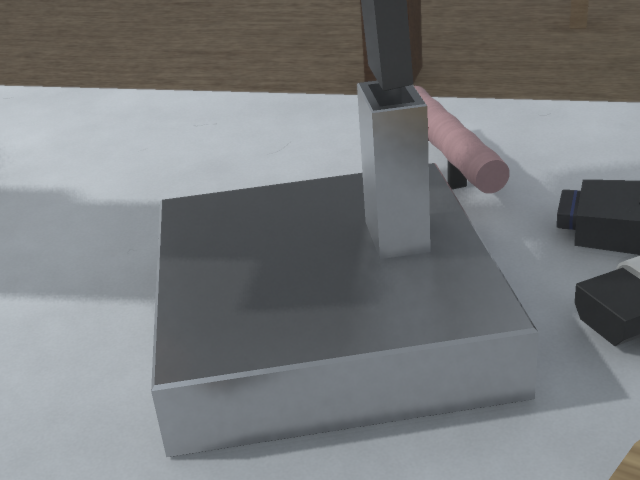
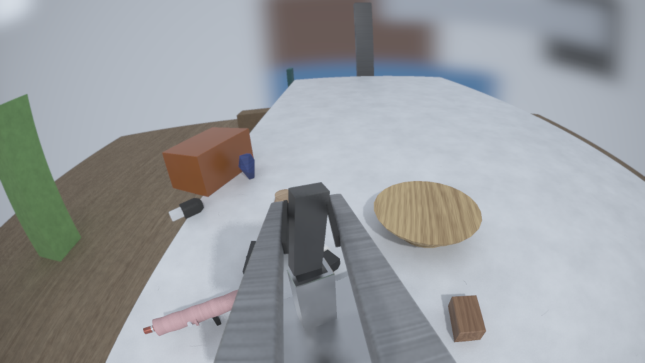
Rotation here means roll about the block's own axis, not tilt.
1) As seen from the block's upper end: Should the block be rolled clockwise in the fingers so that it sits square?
Yes
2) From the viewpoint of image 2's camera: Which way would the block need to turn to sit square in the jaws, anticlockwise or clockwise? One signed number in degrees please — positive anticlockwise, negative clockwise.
-20
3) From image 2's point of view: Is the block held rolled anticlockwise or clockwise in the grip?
Anticlockwise
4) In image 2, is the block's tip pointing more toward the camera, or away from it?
Away
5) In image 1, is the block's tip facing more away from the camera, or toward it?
Away
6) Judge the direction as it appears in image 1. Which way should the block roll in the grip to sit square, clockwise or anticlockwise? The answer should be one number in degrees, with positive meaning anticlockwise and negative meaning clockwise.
-20
